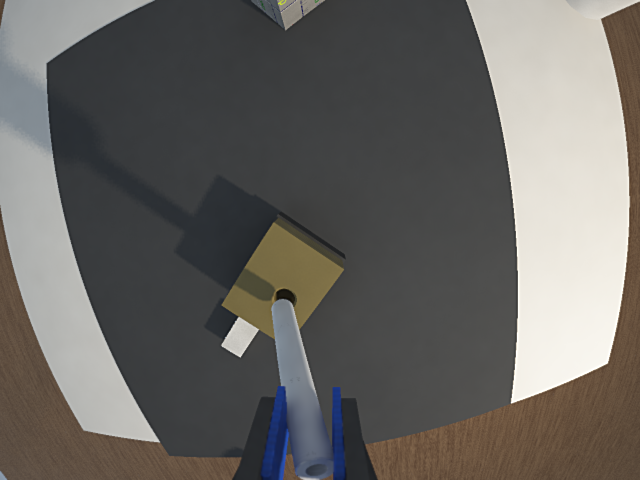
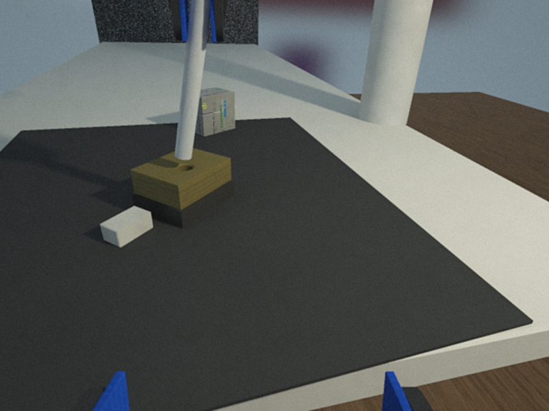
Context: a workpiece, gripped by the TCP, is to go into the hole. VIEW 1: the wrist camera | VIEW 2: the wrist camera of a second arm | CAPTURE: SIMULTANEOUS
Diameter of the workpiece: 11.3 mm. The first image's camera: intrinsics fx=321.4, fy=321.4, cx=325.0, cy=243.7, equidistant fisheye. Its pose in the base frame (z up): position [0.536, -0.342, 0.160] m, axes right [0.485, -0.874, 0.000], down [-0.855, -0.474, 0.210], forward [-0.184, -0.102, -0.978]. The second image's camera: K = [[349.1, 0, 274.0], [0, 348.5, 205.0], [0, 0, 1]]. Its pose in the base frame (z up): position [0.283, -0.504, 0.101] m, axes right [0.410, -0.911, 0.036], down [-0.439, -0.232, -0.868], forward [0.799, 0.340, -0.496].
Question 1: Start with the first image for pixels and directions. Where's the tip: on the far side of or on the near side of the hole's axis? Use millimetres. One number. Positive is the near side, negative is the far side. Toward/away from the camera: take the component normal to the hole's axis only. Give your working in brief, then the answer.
The first image: tip at (282,309), hole at (284,299)
The second image: tip at (183,156), hole at (184,167)
Let g be the gap along the axis, d the offset away from the first image's camera, and s the offset to the right in the first image
s ≈ 0.7 mm
In the first image it looks 5.1 mm out along the axis: 0.39 g + 0.92 d = 5.1
In the second image it looks 7.6 mm out along the axis: 0.92 g - 0.35 d - 0.19 s = 7.6
Solving: g = 9.1 mm, d = 1.7 mm
Answer: -1.7
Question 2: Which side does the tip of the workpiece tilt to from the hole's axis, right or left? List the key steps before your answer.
Tip at (282,309)
50 mm back along its center line: (293,366)
If it were straight, that would be at (266,361)
The difference has a component of 27.8 px right
At about 2.64 px/mm, that's 27.8 / 2.64 = 10.5 mm
Its back end leans asin(10.5 / 50) = 12° that way, so its tip points left
Answer: left
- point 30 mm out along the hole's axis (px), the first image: (276,323)
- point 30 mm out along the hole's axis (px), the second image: (180,125)
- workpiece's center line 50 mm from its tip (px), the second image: (191,84)
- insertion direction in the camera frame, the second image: [-0.04, 0.87, 0.50]
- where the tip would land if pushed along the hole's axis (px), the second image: (184,168)
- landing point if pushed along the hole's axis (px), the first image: (284,302)
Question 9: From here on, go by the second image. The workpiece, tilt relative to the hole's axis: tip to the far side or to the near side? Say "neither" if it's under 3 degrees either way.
far side
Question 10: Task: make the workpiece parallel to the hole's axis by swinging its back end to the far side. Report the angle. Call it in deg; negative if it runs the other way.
+5
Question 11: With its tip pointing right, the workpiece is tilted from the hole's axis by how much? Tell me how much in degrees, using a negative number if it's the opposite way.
-11
